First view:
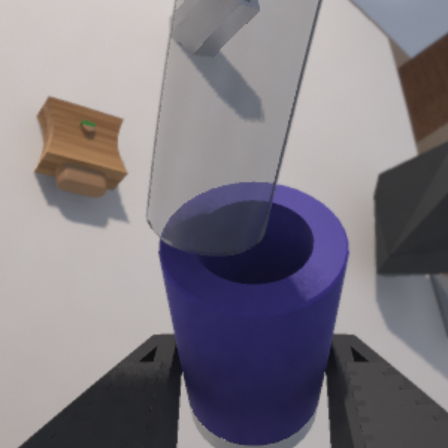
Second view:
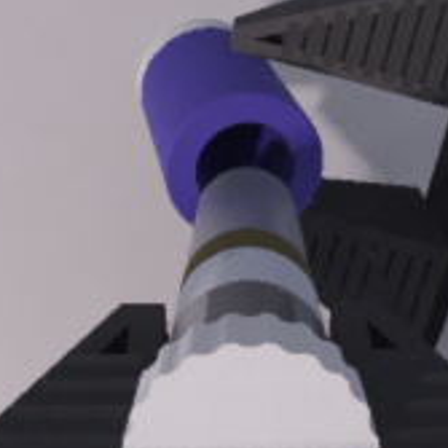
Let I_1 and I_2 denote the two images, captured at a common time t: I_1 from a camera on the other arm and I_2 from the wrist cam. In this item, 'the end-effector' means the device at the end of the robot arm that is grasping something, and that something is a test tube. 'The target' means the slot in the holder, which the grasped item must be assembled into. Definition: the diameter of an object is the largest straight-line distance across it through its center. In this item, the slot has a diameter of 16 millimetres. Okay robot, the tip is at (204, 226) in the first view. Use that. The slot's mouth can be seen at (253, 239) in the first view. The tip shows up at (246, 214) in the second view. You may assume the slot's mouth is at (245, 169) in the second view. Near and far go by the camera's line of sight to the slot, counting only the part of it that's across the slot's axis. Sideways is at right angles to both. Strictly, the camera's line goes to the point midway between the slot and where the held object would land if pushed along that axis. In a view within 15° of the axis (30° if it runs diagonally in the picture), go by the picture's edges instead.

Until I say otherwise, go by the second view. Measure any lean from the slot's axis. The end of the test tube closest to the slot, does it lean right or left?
It leans right.
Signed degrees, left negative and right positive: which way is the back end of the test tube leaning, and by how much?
-5°
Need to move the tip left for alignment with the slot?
no
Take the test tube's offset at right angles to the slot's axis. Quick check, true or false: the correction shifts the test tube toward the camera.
True
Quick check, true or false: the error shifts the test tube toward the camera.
False
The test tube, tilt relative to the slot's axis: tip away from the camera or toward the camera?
away
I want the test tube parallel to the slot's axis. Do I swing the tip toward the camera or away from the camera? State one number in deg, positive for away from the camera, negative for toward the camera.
-17
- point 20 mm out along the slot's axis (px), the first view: (253, 107)
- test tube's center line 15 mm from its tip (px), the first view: (224, 115)
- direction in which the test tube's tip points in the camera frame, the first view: [-0.20, 0.75, 0.63]
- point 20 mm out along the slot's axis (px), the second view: (274, 227)
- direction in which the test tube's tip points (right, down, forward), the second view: [-0.02, -0.30, 0.95]
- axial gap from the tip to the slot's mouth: 3.0 mm
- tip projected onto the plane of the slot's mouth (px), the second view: (242, 205)
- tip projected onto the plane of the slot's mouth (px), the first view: (206, 243)
